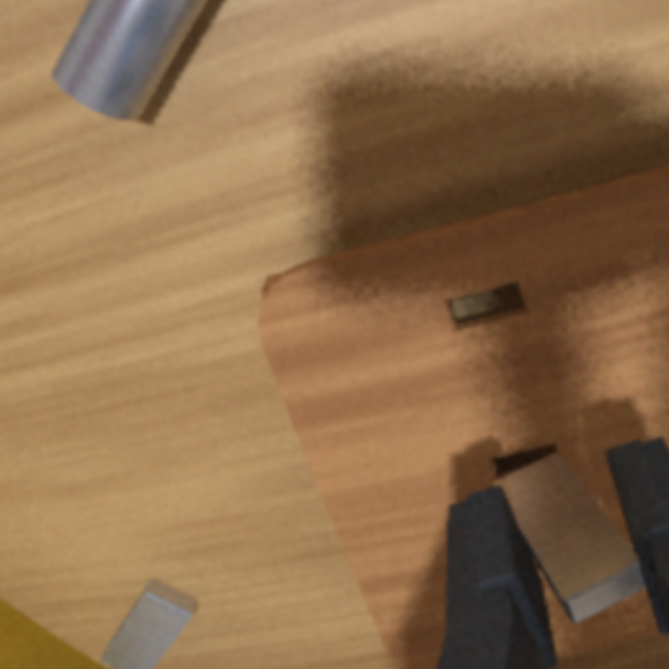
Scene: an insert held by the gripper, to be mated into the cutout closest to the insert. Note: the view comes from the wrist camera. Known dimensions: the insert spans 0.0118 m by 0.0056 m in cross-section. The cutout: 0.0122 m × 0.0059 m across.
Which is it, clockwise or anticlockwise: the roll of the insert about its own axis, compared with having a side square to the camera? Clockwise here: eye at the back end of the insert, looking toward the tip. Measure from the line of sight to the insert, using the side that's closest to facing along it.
clockwise

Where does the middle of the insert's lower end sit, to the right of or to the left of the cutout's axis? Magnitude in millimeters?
0 mm

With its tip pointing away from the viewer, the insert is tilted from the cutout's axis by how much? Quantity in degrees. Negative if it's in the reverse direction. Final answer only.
1

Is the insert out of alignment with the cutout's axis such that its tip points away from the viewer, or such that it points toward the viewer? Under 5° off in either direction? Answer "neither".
neither

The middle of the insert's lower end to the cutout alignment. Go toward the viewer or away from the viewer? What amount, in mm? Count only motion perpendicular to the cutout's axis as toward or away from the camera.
away, 7 mm

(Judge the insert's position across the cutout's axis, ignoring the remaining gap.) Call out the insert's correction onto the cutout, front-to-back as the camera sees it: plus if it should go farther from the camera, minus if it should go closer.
+7 mm

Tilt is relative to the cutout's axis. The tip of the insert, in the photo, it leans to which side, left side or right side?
left

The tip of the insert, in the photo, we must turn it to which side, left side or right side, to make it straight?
right

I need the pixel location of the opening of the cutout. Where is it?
(527, 465)

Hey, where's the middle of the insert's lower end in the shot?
(529, 477)

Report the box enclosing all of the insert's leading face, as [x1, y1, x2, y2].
[495, 453, 561, 501]

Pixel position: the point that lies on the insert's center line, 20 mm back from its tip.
(574, 545)

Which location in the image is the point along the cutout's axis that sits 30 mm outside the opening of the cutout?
(550, 573)

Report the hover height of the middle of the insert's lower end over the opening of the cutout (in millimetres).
13 mm

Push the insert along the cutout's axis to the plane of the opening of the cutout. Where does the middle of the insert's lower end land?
(520, 435)

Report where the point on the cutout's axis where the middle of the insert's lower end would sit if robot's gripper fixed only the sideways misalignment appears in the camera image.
(536, 508)

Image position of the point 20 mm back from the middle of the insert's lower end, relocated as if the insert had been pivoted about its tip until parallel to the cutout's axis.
(545, 555)

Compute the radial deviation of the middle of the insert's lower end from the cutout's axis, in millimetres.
7 mm
